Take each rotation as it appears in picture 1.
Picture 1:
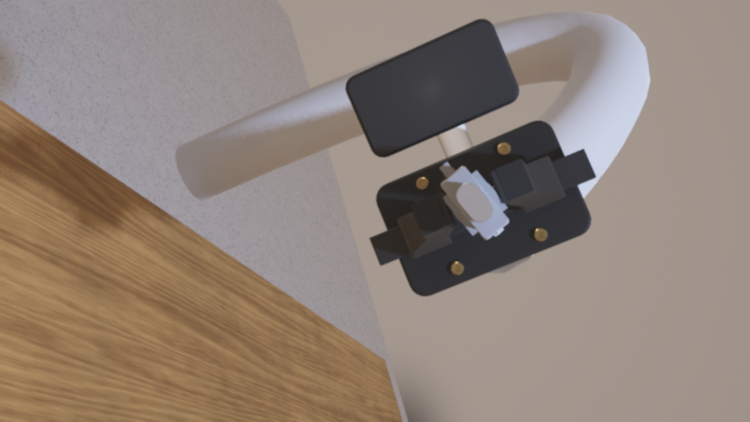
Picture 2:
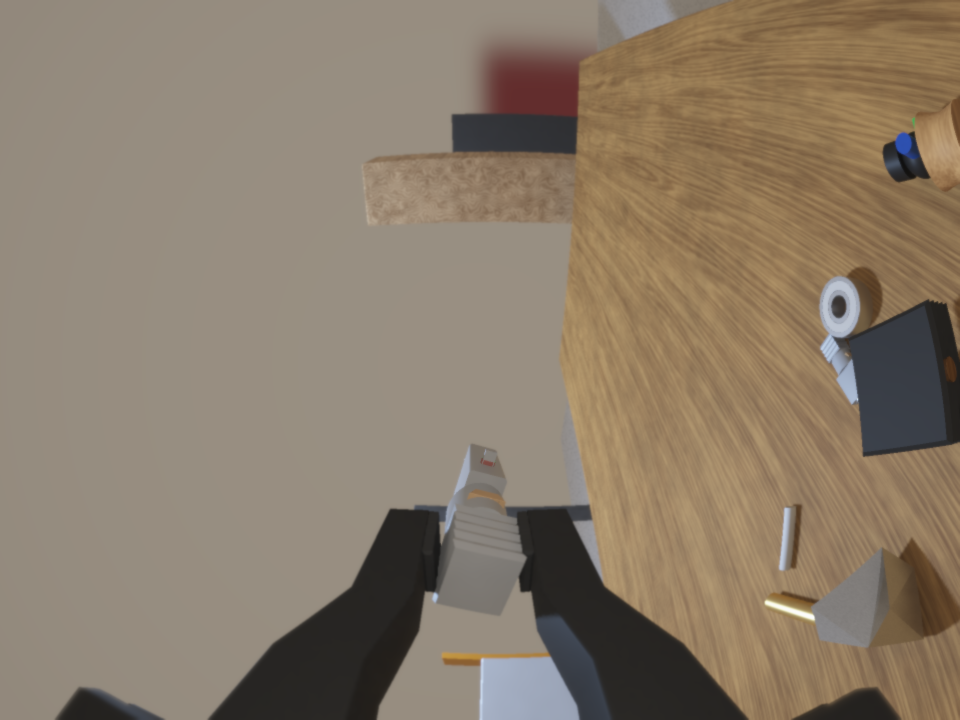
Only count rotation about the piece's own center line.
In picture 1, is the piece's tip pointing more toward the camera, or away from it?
Toward

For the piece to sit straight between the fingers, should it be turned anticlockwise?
No

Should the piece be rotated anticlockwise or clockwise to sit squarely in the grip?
Clockwise
